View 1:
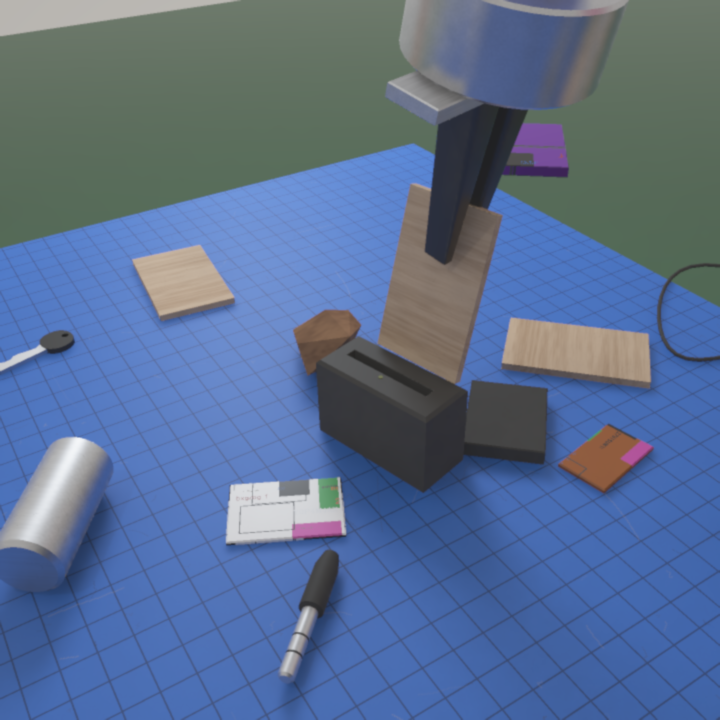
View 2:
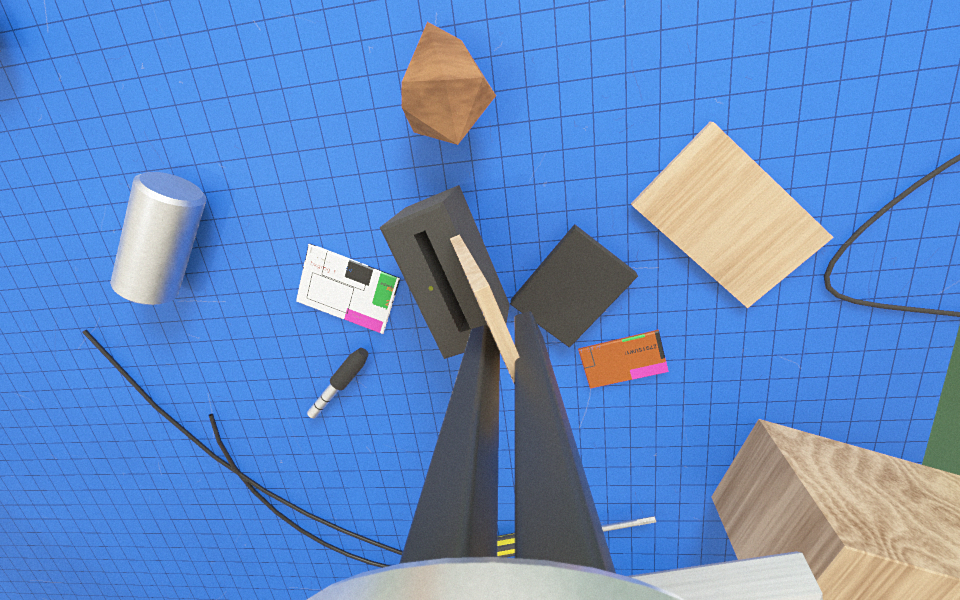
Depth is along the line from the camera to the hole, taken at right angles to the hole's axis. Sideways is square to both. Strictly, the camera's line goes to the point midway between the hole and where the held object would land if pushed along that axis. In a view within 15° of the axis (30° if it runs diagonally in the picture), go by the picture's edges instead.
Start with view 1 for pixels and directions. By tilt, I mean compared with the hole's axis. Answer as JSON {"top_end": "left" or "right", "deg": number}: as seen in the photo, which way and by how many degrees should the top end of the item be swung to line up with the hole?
{"top_end": "left", "deg": 11}
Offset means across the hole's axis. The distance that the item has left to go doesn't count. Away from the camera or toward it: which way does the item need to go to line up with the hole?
toward
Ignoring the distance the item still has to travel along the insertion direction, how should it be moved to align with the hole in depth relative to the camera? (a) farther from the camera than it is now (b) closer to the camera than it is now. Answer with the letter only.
b
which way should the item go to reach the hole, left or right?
left
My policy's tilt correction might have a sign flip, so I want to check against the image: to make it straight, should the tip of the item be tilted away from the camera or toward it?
The tip should be tilted away from the camera.
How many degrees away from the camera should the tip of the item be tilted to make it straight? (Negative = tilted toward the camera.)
12°
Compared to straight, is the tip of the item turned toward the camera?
Yes
